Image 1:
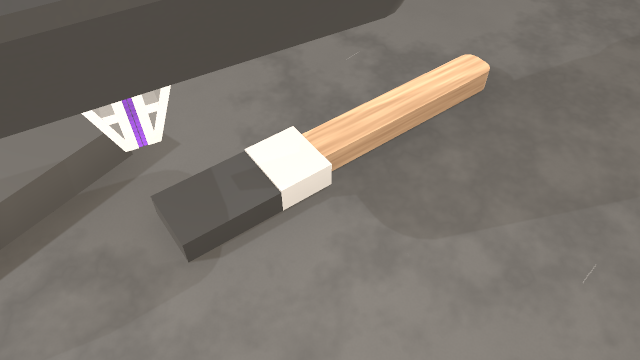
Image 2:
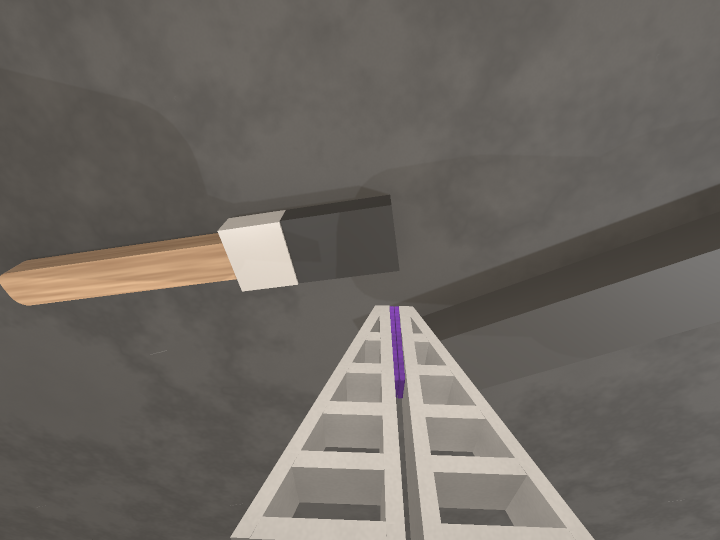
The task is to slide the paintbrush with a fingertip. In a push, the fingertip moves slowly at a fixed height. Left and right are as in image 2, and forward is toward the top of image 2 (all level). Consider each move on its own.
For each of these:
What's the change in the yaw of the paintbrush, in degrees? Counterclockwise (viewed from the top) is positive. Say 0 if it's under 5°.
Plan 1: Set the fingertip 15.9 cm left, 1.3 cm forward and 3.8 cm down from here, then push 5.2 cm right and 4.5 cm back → 29
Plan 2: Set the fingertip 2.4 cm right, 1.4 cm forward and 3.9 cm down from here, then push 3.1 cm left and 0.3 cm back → 0
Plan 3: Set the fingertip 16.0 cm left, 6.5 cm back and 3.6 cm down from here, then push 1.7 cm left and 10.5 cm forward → -29
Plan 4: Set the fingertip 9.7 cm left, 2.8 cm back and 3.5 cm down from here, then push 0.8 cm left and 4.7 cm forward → -24
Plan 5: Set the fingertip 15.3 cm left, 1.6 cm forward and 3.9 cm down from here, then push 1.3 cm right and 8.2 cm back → 35
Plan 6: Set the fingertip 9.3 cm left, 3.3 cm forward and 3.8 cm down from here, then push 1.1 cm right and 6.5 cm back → 28
